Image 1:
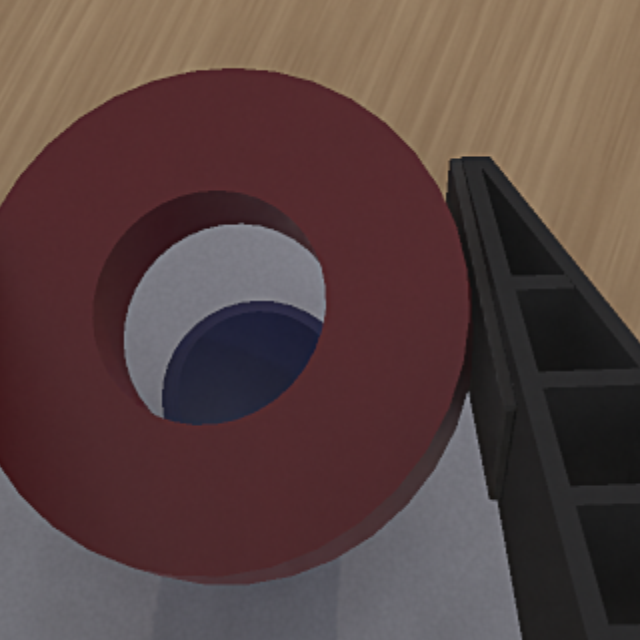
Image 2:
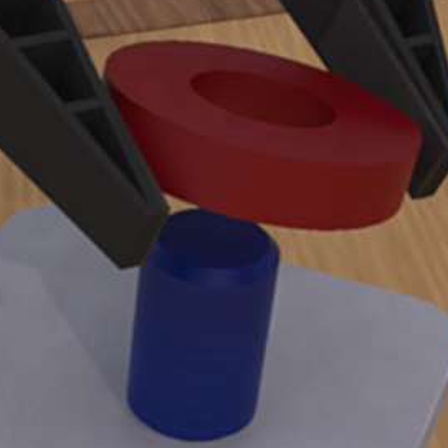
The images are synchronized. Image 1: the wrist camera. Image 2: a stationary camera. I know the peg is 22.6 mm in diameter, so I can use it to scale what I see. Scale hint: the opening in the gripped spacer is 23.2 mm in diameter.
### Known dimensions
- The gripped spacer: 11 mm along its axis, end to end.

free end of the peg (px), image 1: [260, 390]
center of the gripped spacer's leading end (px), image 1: [231, 330]
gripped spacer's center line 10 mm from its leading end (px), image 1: [208, 305]
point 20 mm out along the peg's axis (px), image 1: [259, 334]
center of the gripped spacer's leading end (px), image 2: [246, 162]
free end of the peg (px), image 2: [212, 237]
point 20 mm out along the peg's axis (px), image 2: [226, 128]
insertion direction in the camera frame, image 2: [-0.06, 0.81, 0.59]
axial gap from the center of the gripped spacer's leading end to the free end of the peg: 14.6 mm
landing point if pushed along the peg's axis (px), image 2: [235, 241]
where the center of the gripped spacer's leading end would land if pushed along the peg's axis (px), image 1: [234, 371]
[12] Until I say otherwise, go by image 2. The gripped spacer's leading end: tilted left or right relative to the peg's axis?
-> left
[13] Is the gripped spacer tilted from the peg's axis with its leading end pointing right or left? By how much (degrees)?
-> left, 7 deg
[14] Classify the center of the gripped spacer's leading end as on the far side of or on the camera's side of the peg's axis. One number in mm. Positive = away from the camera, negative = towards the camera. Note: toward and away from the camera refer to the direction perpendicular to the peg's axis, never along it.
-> -0.2
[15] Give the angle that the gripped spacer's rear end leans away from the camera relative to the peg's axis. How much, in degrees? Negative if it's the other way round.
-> 10
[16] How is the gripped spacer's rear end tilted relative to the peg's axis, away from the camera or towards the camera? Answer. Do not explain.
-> away
